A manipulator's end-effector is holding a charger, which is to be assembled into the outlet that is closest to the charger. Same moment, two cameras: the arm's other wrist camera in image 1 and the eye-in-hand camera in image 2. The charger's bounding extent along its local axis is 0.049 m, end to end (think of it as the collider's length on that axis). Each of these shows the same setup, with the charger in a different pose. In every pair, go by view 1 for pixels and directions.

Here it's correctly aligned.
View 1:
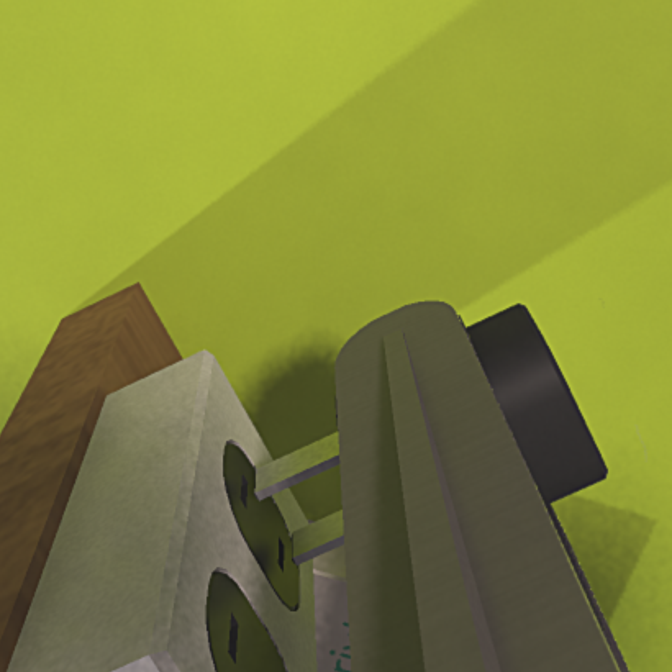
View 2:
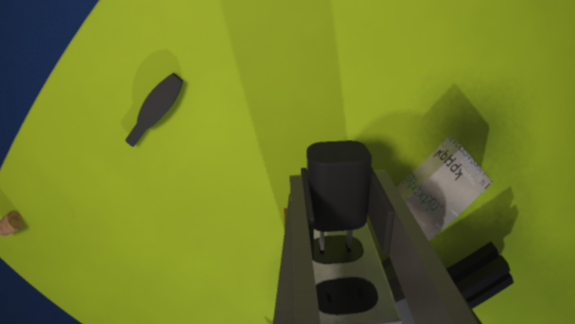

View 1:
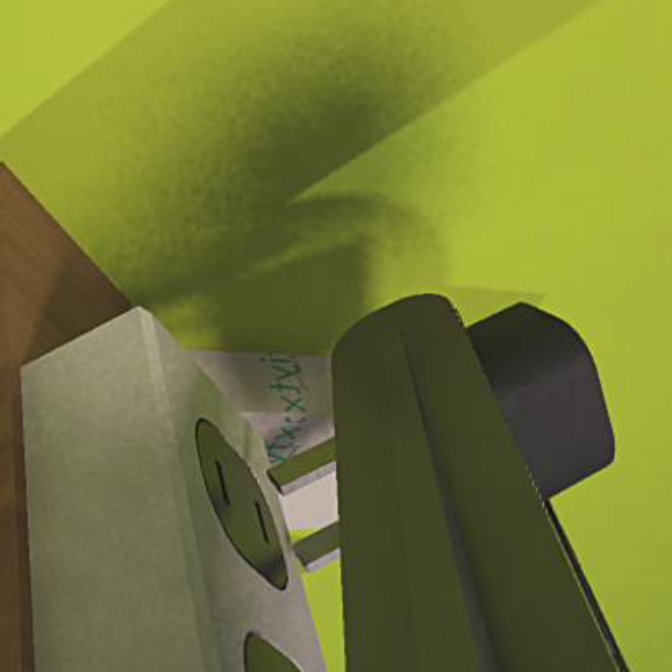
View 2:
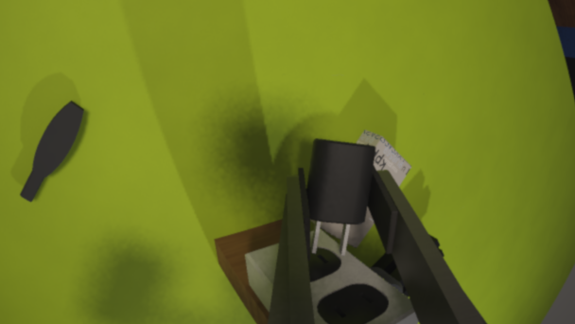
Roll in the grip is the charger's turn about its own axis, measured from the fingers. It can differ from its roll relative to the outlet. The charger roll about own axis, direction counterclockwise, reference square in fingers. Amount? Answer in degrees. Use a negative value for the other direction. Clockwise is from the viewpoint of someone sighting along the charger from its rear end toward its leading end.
+1
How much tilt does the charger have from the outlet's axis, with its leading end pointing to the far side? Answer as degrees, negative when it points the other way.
-21
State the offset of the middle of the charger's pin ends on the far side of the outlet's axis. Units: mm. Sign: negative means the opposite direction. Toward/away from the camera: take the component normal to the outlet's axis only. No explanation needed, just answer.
+7.0
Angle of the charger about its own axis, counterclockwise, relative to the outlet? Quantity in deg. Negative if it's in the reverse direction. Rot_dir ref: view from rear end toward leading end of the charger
-27
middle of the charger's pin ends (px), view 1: [286, 521]

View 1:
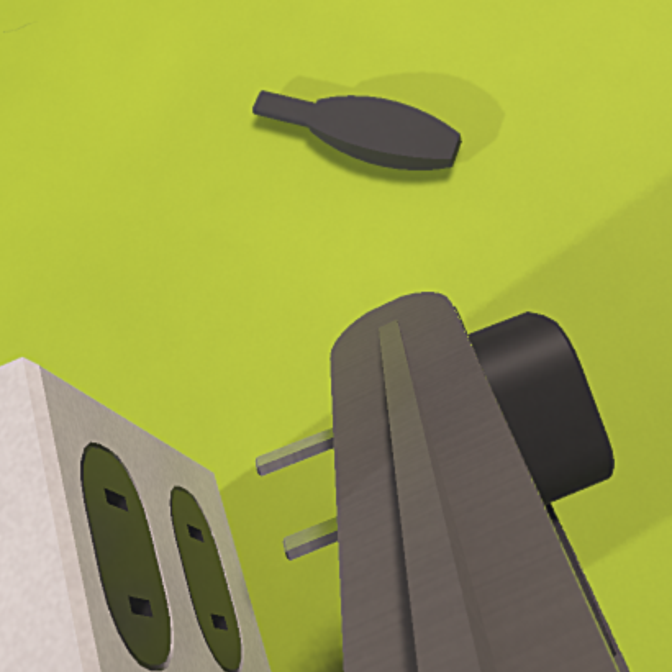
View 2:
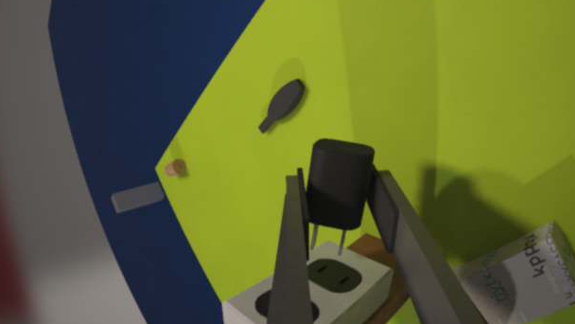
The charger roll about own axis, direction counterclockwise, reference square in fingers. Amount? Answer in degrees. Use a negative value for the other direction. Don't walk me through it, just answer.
-16
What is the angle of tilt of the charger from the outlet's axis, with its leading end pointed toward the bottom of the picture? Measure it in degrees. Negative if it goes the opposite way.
-2
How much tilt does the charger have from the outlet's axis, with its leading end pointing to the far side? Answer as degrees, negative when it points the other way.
-8
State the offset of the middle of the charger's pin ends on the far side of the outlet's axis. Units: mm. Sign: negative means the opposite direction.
+1.2
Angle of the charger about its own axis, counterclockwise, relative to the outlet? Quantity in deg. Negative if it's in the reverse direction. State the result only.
+28
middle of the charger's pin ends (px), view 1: [270, 508]

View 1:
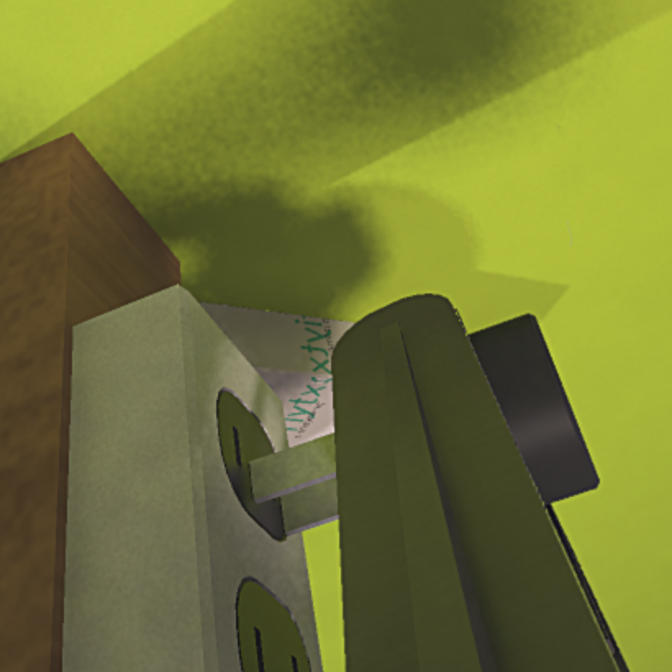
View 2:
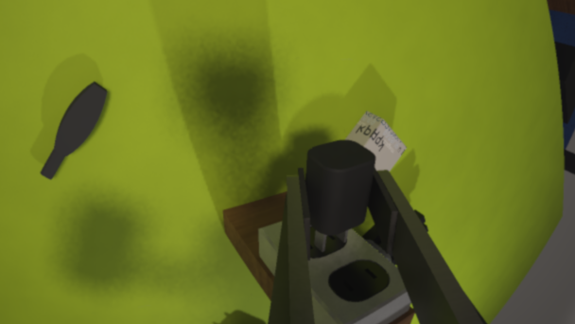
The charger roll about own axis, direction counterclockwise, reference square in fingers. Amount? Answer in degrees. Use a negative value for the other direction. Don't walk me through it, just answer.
+29
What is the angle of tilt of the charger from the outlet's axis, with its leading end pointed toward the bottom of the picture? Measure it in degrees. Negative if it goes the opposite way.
-1
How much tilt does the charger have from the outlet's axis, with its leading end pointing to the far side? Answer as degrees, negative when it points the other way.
-1
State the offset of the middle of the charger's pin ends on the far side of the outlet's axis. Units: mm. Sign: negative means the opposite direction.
-0.1
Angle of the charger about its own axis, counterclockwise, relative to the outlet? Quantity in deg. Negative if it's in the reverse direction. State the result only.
0
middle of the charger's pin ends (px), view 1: [267, 500]

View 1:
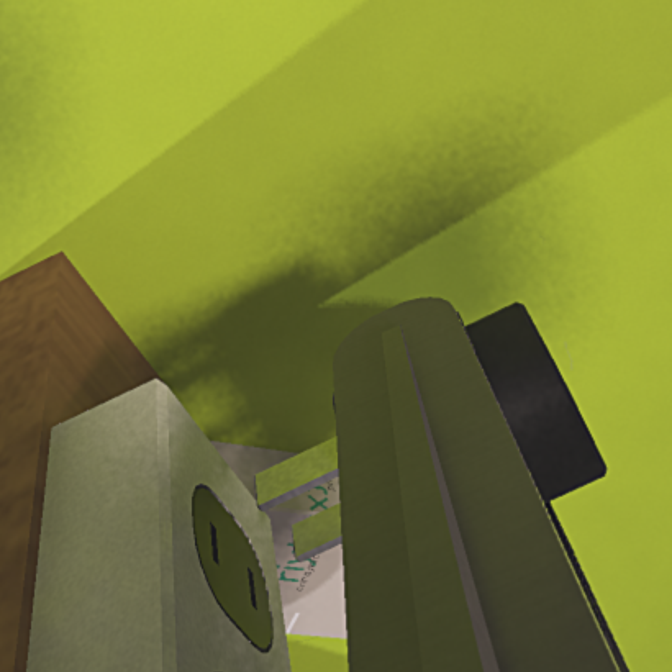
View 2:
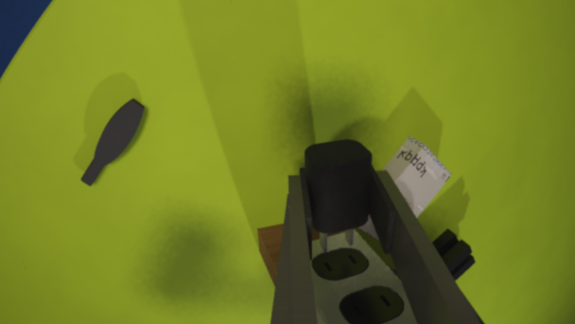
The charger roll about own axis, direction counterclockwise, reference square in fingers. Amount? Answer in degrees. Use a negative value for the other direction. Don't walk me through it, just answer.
+13
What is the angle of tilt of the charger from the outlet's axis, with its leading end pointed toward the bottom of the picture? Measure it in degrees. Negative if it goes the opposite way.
+1
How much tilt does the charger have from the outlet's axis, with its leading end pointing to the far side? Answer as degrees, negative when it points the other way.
+1
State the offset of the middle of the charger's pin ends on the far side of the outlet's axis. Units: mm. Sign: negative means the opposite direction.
+2.5
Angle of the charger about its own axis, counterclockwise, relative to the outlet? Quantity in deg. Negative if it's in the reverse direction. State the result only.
-5
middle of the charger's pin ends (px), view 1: [275, 519]

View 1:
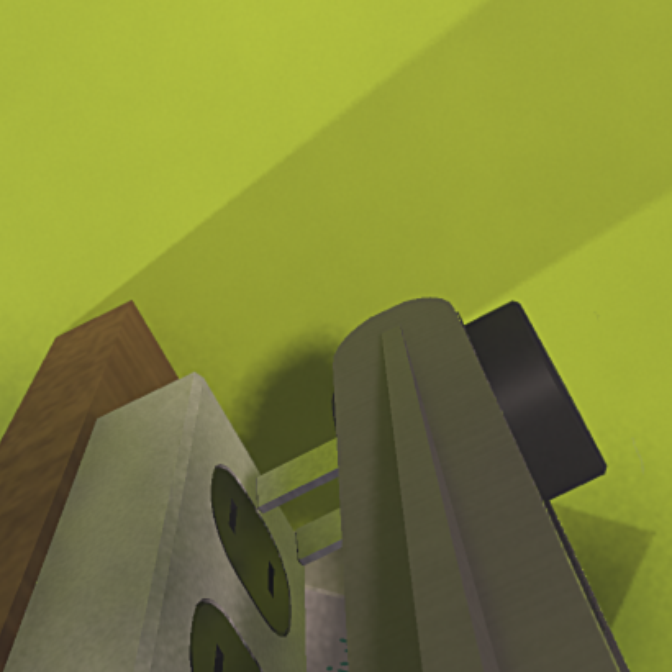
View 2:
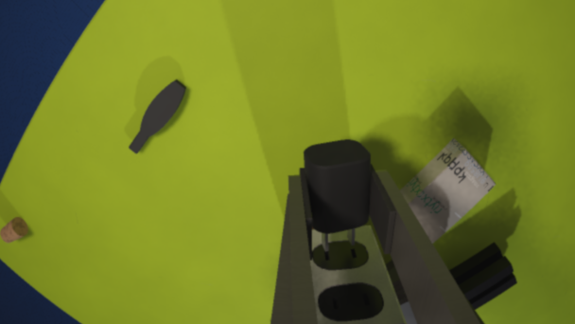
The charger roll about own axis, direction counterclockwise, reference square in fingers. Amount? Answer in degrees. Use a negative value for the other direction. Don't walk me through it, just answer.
+10
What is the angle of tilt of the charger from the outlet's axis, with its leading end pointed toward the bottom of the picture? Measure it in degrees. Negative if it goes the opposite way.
+1
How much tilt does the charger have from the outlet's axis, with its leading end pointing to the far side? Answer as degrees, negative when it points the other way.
+2
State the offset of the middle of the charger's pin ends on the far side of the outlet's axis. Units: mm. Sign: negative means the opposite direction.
+0.9
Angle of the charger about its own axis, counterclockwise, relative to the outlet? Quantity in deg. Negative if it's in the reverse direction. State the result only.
+10
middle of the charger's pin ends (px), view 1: [278, 522]
